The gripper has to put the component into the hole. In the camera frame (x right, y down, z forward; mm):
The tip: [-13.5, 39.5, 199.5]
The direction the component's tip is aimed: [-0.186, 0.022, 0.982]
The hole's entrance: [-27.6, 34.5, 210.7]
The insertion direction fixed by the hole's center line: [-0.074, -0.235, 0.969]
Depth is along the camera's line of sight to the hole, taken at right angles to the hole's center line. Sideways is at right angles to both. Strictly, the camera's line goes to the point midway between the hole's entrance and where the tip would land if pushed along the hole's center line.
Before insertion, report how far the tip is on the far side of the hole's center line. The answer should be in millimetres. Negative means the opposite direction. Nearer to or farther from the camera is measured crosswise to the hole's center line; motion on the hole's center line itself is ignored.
1.2

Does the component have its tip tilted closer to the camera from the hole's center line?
no

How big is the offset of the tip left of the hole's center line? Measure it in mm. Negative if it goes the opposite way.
-13.3

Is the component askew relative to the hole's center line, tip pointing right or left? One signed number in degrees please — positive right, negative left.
-6
